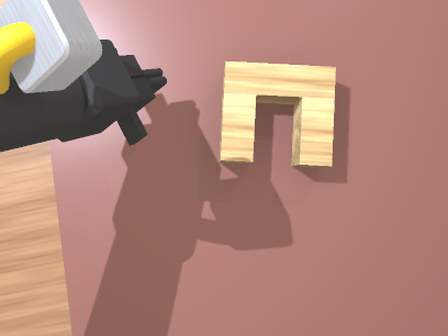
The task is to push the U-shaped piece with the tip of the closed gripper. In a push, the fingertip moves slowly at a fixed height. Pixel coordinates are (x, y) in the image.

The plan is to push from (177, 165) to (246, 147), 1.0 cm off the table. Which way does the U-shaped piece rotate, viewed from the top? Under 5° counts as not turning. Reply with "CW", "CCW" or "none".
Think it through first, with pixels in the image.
In the image, it goes mostly right.
The center of mass is at (275, 110).
The push's line passes below the center of mass.
Pushing right, below the center of mass, turns it counterclockwise.
Answer: CCW
